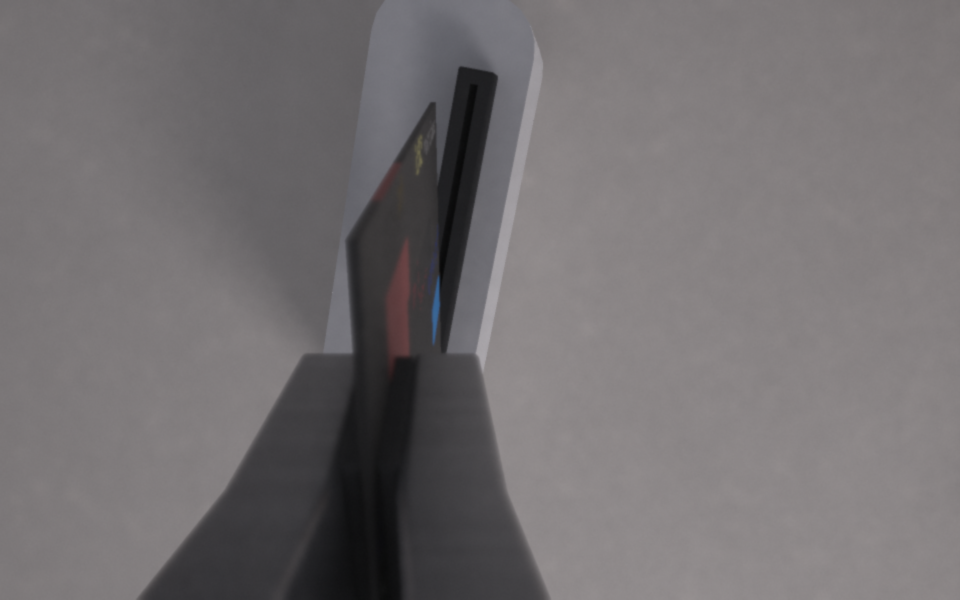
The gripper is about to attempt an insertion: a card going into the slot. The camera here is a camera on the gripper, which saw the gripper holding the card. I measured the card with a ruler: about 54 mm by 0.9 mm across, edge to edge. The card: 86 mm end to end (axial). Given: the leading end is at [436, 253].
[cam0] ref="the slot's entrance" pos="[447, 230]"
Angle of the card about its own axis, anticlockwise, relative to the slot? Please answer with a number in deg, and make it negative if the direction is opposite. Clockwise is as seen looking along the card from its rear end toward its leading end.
10
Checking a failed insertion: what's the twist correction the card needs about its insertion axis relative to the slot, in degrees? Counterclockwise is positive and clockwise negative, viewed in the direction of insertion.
-10°
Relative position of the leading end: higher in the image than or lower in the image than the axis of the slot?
lower
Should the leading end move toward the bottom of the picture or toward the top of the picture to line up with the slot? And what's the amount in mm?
4 mm up
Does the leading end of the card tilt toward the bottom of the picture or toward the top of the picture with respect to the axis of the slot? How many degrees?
9 degrees up
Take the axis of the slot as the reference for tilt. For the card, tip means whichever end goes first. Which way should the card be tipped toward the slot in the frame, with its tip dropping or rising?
dropping
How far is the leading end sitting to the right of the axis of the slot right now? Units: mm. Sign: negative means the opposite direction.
-1
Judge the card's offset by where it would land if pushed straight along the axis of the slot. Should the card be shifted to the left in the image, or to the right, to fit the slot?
It should be shifted to the right.
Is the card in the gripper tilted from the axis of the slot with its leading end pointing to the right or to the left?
left
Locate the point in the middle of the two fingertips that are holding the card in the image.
[396, 449]
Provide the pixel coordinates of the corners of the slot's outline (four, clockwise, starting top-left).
[469, 88], [477, 89], [427, 360], [420, 359]
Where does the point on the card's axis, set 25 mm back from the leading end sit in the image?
[427, 301]
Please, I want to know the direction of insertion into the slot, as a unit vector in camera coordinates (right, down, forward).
[0.12, -0.20, 0.97]
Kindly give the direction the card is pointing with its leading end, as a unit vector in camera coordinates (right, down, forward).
[0.00, -0.35, 0.94]
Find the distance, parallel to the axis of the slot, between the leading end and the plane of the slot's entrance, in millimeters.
Can't tell exactly from nearly end-on: probably 1 to 17 mm. A look from the side would settle it.
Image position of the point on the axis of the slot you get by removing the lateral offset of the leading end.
[441, 234]
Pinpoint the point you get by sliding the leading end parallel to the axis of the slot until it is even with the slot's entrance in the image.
[443, 248]
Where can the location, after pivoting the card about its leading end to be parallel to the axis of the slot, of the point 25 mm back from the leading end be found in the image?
[406, 277]
